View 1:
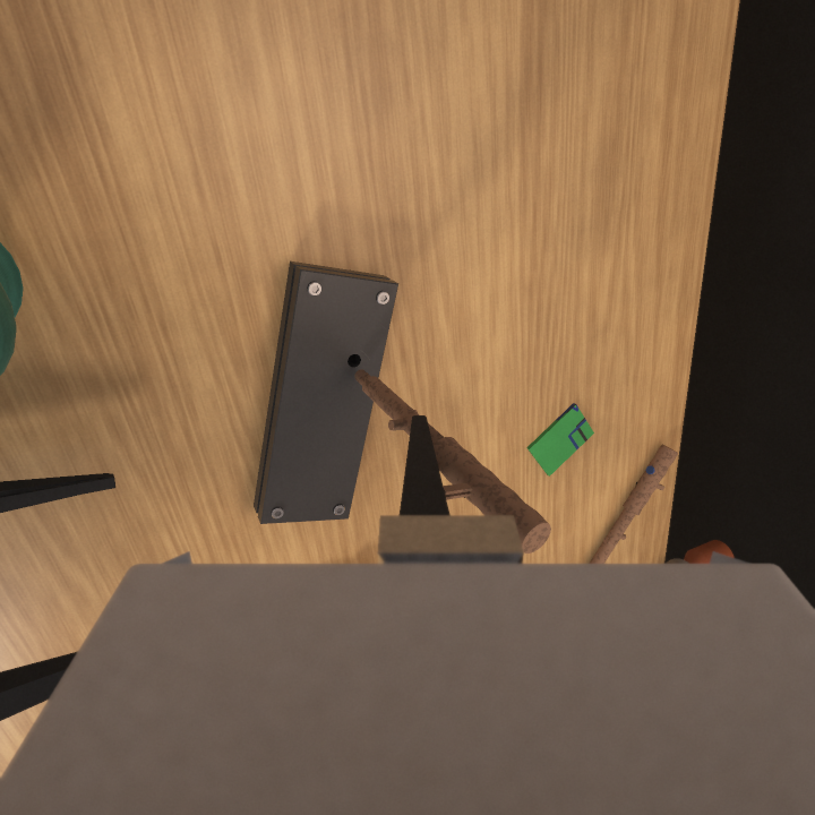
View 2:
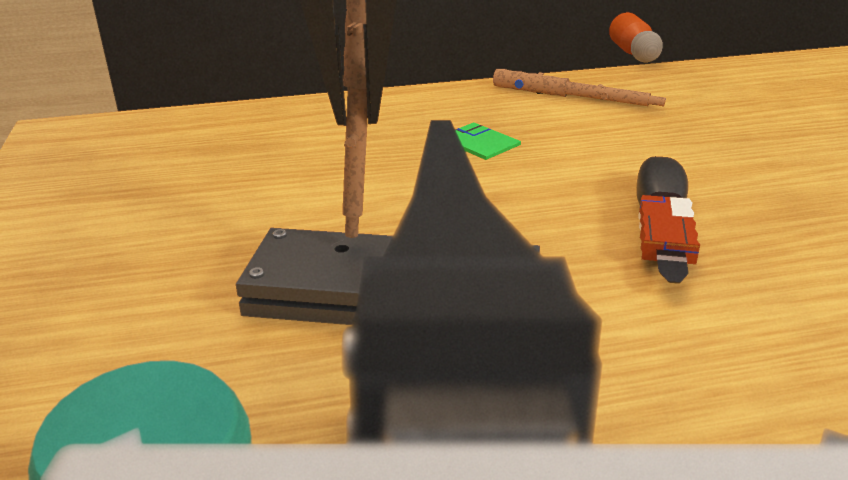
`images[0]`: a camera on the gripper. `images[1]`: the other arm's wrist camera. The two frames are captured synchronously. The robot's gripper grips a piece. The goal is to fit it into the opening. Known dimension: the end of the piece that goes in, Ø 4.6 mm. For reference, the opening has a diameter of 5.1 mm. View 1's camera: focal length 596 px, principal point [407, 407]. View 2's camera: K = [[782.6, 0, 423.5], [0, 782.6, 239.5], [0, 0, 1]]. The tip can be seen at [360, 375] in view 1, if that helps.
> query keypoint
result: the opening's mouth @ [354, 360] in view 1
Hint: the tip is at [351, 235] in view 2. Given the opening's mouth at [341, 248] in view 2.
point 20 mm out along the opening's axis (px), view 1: [375, 380]
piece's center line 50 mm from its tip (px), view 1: [438, 447]
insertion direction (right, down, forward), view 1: [-0.42, -0.40, 0.81]
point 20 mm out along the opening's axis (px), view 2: [337, 198]
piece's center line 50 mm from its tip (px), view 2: [358, 92]
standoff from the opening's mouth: 5 mm
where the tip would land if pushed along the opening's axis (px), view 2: [352, 247]
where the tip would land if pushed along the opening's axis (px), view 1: [355, 370]
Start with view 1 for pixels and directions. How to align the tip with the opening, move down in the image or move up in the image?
up
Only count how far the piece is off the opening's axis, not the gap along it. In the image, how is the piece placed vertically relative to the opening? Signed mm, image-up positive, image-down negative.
-4 mm
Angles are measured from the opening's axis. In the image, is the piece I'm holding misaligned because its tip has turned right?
No
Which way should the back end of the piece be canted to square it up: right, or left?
It should be canted left.
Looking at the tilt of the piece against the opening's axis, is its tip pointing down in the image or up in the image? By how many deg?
up, 6°
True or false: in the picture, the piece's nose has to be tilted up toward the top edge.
False
